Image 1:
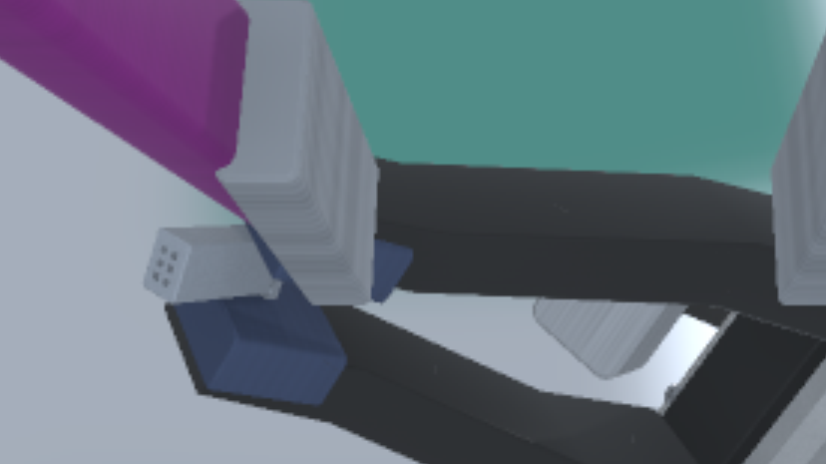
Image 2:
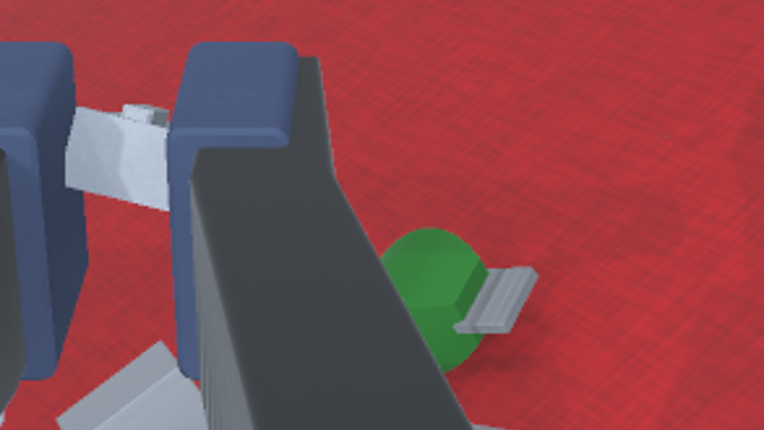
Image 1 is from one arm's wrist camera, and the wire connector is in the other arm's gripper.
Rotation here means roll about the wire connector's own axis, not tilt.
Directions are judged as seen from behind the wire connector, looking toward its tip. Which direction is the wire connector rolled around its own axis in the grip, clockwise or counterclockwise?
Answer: Clockwise
